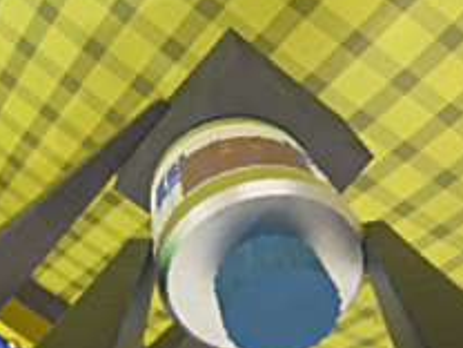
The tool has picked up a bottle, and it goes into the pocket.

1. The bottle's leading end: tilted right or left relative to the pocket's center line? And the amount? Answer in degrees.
Left, 6°

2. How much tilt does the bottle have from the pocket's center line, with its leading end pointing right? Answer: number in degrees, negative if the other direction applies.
-6

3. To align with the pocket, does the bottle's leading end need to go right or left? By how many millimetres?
Right, 1.5 mm

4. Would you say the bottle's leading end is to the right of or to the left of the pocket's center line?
Left

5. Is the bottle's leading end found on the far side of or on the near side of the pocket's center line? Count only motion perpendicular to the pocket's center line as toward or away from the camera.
Near side

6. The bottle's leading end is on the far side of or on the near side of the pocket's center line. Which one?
Near side
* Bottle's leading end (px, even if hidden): [232, 191]
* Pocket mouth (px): [237, 184]
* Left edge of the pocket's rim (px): [161, 192]
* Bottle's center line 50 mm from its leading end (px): [278, 303]
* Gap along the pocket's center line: 27.5 mm
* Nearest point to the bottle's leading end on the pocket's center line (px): [243, 226]
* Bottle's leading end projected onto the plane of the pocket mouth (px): [228, 153]
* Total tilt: 6°
